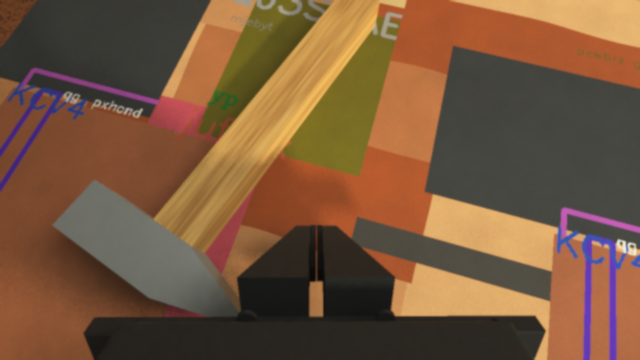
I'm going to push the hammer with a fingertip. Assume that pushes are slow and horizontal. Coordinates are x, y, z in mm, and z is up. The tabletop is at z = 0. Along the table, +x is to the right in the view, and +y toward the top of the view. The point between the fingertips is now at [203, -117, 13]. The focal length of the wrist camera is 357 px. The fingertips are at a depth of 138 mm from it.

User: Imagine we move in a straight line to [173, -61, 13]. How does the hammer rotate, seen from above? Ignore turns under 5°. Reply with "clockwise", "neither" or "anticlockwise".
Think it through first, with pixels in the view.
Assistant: The push goes from [316, 231] to [248, 105].
In the view, it goes mostly up.
The center of mass is at [169, 236].
The push's line passes right of the center of mass.
Pushing up, right of the center of mass, turns it counterclockwise.
Answer: anticlockwise

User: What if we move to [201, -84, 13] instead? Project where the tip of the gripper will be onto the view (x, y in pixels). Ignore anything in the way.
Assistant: [311, 152]

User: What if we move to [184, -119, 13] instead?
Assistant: [267, 234]

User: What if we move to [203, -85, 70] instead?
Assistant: [316, 67]
